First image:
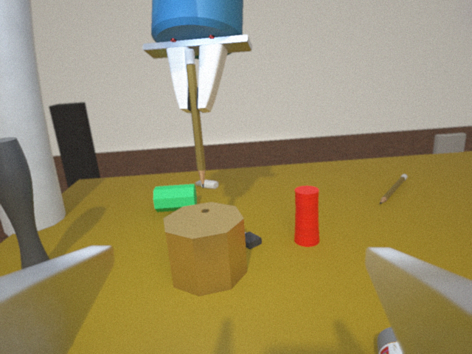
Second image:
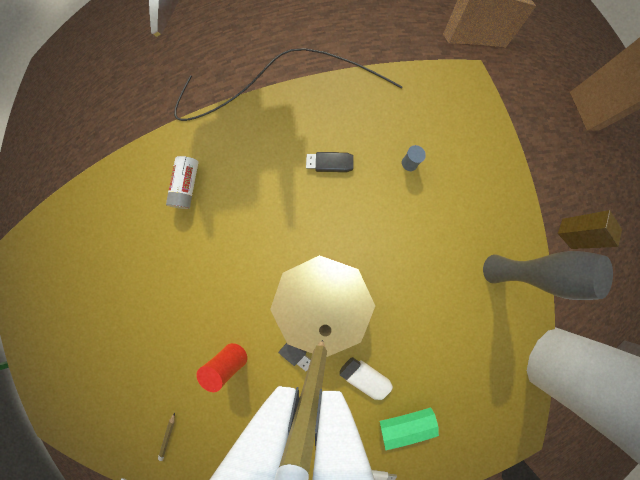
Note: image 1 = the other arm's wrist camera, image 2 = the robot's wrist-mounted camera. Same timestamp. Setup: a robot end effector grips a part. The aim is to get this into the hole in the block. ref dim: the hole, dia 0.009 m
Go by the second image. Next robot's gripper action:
It's lined up and straight, so push it straight in.
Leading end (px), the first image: x=203, y=188
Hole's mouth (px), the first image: x=205, y=210
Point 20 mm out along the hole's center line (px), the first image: x=203, y=191
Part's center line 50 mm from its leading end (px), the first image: x=197, y=135
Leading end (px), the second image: x=322, y=340
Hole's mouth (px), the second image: x=325, y=330
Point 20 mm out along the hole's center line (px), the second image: x=323, y=339
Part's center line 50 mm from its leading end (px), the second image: x=314, y=376
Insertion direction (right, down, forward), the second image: [0.05, 0.06, 1.00]
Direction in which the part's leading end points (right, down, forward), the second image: [0.05, 0.05, 1.00]
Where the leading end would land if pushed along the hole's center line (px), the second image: x=324, y=330
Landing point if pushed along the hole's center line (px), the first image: x=205, y=210
